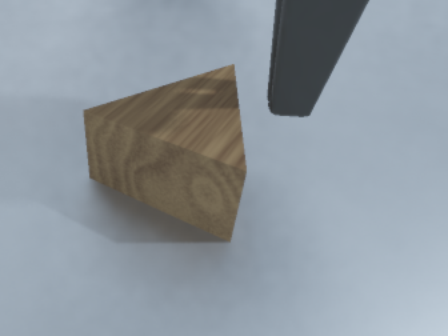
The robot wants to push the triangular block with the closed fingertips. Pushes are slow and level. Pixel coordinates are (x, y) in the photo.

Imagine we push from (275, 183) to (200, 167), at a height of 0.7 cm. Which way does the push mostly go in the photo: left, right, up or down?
left

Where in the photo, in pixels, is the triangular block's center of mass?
(184, 144)

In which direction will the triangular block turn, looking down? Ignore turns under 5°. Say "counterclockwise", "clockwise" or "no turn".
no turn
